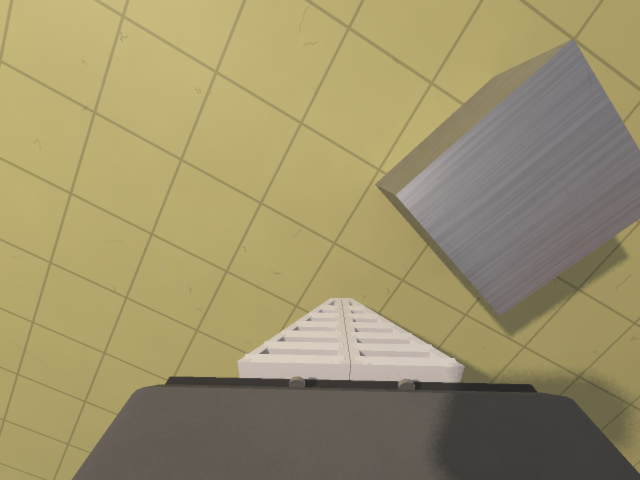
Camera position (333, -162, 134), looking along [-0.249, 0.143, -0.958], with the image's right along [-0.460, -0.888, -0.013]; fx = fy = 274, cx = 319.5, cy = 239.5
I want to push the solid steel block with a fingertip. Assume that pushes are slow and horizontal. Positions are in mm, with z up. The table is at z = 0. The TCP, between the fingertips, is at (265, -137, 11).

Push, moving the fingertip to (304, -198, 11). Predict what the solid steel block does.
It slides, and turns clockwise by about 20° (seen from above).

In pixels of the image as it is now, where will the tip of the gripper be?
(426, 178)

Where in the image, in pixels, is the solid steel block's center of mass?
(496, 190)

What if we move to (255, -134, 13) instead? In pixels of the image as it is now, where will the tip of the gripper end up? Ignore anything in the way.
(345, 326)
